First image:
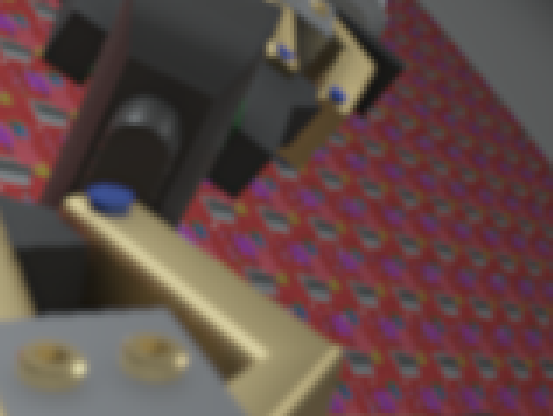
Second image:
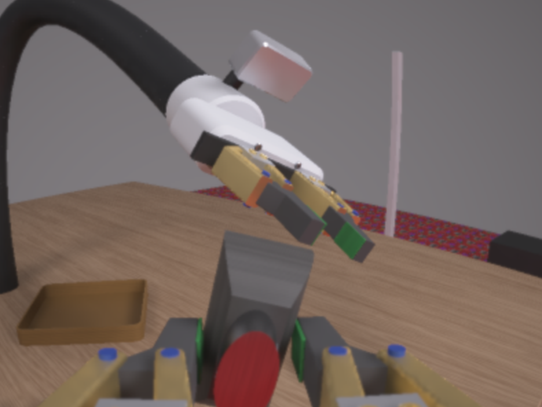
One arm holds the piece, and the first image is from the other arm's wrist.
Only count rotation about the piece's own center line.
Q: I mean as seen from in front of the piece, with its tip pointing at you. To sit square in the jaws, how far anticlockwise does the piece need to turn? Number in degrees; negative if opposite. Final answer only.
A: -13

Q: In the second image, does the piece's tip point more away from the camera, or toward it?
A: away

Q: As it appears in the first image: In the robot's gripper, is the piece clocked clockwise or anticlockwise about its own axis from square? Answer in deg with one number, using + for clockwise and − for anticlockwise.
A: -13

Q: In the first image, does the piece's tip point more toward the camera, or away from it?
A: toward
